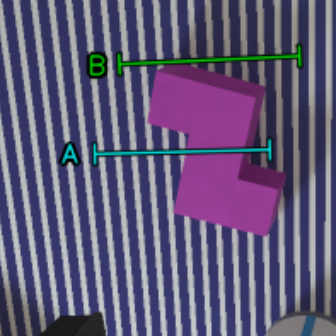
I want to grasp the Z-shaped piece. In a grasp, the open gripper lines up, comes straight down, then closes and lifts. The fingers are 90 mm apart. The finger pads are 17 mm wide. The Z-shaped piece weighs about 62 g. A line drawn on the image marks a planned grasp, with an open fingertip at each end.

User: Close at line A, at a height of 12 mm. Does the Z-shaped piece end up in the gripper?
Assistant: Yes
